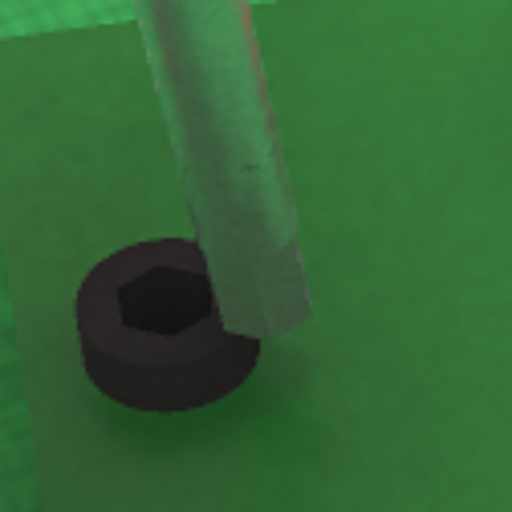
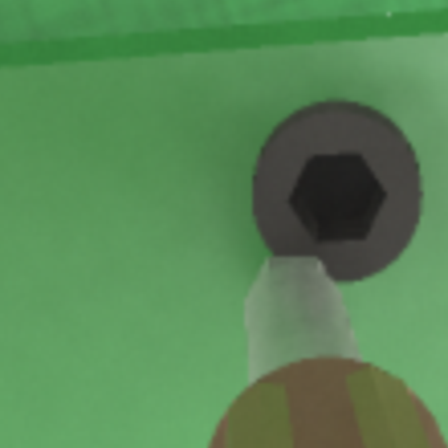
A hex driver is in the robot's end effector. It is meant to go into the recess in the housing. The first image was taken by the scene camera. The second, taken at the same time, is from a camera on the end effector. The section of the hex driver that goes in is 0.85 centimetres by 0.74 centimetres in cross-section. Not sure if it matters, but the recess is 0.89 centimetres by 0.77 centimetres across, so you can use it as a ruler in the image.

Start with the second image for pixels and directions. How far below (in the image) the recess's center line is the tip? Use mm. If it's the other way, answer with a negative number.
8.4
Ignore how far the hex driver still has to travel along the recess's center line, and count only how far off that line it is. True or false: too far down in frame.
True
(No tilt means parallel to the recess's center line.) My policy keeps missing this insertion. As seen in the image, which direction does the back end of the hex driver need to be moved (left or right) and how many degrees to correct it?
Left, 2 degrees
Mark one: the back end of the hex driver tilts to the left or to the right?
right
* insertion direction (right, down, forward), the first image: [-0.07, 0.68, 0.73]
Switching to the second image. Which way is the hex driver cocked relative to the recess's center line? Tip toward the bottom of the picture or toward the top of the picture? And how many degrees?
5 degrees down
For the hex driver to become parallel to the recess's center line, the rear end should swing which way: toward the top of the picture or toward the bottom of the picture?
down
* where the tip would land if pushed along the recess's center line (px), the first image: (268, 323)
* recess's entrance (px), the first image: (165, 300)
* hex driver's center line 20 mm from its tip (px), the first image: (224, 138)
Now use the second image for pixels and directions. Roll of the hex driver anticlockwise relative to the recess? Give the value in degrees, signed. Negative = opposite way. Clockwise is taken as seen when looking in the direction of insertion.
-4
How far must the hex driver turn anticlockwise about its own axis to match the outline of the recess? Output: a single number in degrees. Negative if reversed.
4
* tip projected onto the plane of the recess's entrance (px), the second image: (292, 294)
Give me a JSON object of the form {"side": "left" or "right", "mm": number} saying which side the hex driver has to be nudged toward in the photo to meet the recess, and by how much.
{"side": "right", "mm": 4.0}
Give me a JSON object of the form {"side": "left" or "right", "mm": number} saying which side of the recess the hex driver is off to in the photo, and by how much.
{"side": "left", "mm": 4.0}
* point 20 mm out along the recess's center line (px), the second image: (337, 247)
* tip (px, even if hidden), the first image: (267, 310)
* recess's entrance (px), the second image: (337, 197)
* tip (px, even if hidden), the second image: (291, 298)
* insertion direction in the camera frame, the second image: [-0.01, 0.03, 1.00]
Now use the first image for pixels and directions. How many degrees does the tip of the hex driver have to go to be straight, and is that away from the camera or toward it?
2°, away from the camera
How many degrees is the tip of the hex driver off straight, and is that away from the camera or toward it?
2°, toward the camera
